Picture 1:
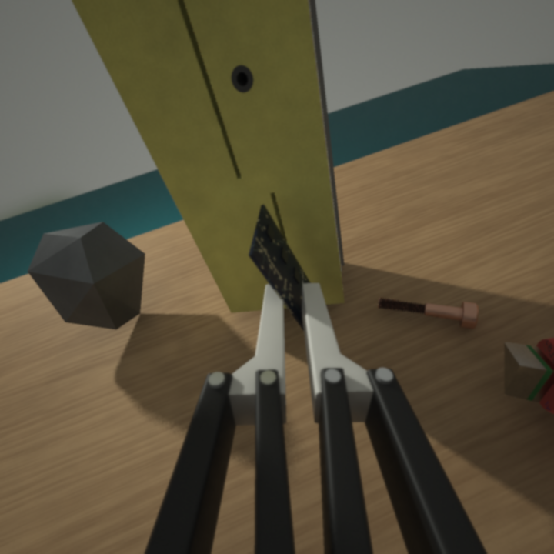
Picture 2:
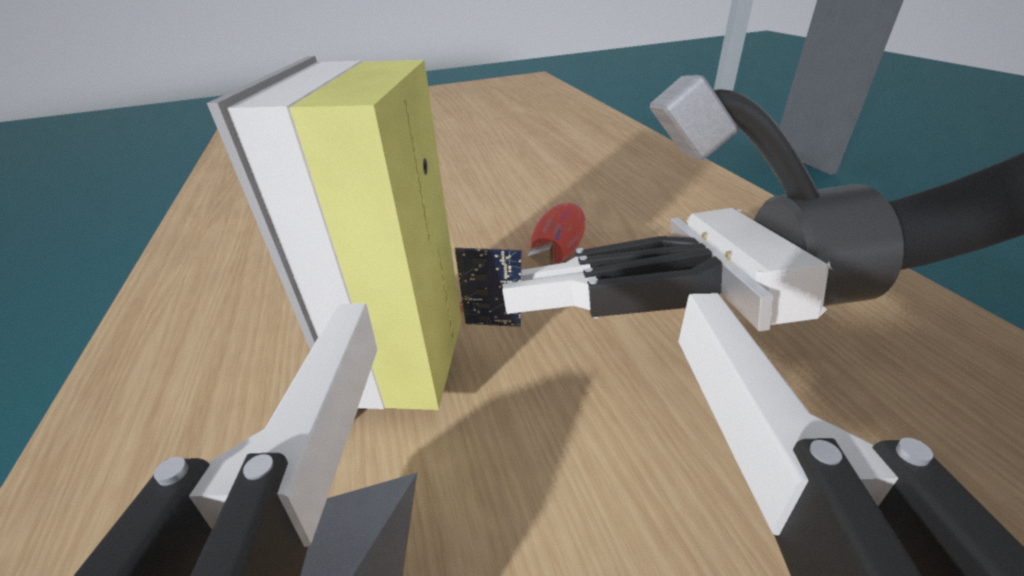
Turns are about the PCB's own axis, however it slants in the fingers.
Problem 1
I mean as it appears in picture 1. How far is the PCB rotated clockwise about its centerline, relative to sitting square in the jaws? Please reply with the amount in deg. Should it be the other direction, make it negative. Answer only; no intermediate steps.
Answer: -25

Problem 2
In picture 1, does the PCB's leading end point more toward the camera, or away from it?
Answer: Away

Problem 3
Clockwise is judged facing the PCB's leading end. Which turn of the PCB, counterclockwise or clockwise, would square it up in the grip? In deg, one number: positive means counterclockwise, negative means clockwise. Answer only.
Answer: 25

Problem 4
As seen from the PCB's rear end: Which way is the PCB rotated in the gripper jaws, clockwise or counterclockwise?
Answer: Counterclockwise
